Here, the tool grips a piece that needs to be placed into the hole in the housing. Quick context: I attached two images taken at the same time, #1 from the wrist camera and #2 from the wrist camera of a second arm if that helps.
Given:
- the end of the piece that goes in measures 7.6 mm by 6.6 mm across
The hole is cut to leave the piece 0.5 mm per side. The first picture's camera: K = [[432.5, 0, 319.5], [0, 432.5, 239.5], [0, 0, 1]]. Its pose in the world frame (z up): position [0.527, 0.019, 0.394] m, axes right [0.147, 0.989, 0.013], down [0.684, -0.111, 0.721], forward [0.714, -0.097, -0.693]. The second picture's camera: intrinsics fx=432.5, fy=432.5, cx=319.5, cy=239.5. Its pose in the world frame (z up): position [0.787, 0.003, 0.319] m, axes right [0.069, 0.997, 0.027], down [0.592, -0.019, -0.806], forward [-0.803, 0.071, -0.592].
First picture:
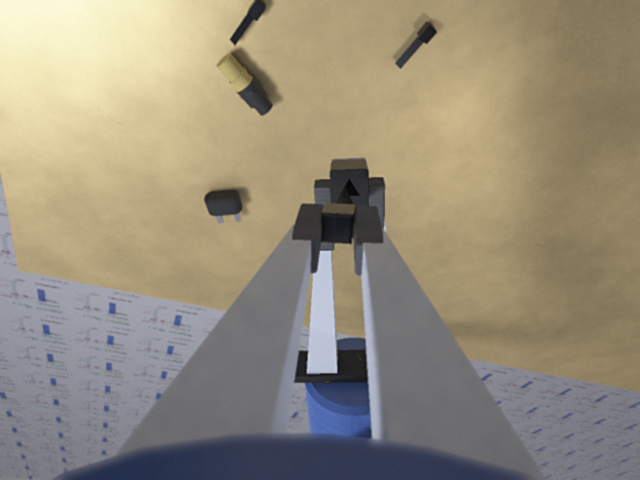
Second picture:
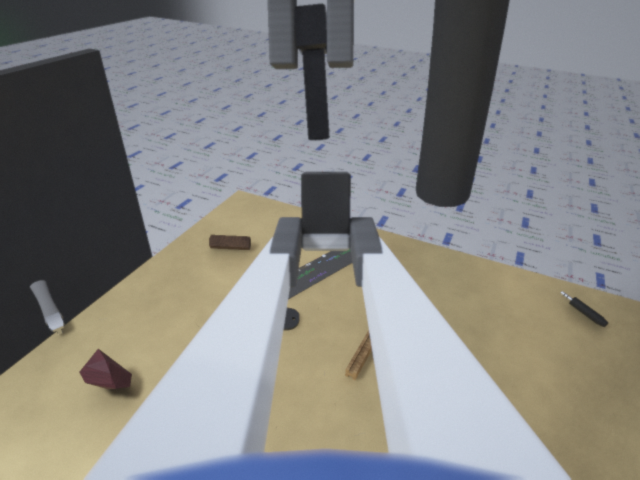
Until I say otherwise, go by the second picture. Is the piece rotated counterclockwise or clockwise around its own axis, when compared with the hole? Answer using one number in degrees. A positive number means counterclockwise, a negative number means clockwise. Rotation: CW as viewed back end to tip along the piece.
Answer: -4

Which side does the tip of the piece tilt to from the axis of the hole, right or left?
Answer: right

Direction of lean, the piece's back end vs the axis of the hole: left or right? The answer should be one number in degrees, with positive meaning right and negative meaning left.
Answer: -4

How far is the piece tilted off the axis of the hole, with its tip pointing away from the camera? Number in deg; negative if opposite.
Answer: -2

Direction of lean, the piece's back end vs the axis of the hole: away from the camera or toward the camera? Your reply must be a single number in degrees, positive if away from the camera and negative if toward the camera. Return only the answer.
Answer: 2

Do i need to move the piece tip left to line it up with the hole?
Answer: no
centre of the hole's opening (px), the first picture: x=349, y=190
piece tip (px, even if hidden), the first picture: x=344, y=197
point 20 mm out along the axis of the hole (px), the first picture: x=350, y=203
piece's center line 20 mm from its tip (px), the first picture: x=341, y=210
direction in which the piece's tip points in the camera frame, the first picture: [0.11, -0.33, 0.94]
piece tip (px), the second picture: x=319, y=140
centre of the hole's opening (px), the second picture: x=325, y=172
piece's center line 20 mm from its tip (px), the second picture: x=315, y=80
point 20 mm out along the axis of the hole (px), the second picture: x=325, y=114
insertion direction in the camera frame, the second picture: [0.00, 0.98, 0.20]
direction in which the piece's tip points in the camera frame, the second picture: [0.07, 0.99, 0.16]
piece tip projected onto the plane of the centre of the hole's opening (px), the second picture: x=319, y=172
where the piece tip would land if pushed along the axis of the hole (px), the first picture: x=344, y=190

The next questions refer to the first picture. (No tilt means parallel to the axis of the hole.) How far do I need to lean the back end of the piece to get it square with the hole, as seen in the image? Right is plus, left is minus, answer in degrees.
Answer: 4°

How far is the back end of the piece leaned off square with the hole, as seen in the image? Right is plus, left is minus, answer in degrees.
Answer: -4°
